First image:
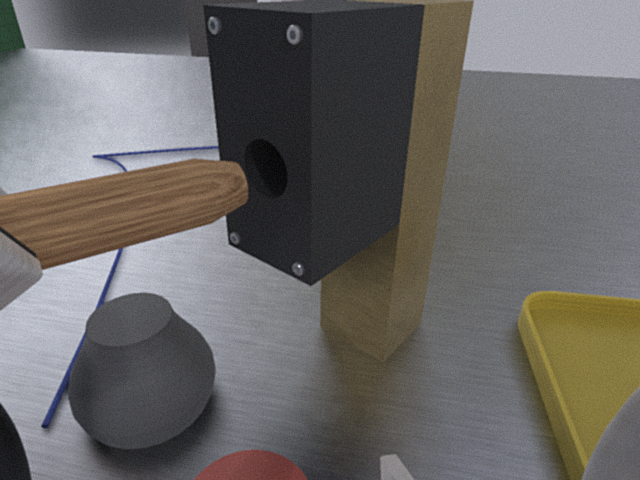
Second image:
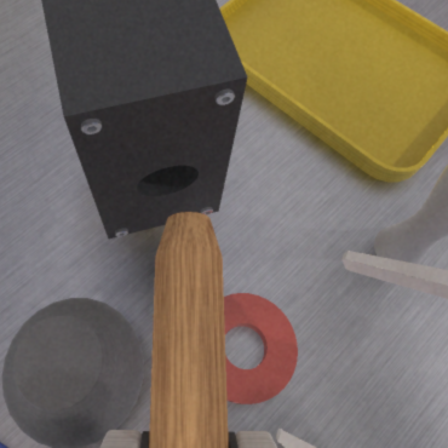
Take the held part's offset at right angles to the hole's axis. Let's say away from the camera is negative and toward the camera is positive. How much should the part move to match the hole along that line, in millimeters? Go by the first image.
-2.8 mm
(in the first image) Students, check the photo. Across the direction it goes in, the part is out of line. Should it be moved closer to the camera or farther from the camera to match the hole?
Farther
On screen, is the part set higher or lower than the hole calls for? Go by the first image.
lower
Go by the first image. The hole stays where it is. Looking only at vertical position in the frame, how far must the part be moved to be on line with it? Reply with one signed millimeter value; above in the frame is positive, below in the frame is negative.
+0.9 mm
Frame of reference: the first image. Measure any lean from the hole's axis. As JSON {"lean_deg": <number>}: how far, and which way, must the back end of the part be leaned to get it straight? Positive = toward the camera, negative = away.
{"lean_deg": 14}
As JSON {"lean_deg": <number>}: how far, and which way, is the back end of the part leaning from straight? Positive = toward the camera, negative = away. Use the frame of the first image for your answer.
{"lean_deg": -14}
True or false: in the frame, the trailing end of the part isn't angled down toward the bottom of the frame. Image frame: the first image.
True
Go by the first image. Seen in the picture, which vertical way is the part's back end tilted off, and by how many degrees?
Up, 8°
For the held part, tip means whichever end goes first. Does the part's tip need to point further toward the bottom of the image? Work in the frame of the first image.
No
